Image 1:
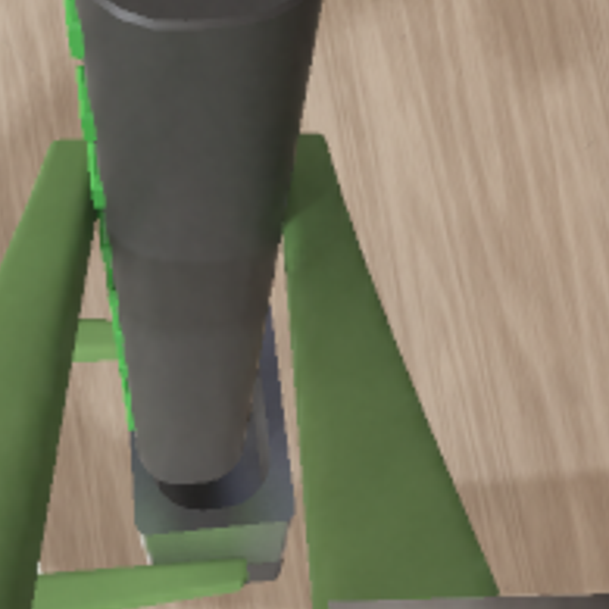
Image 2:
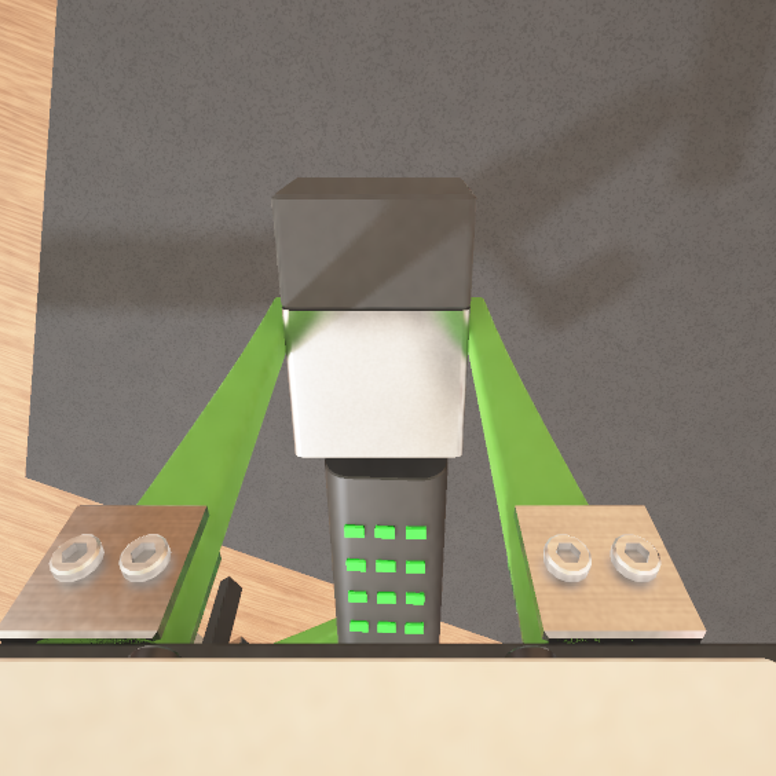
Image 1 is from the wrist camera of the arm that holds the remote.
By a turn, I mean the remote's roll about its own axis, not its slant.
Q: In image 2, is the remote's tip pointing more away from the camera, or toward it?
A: toward
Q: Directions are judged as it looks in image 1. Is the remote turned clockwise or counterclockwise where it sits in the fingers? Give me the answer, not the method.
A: counterclockwise
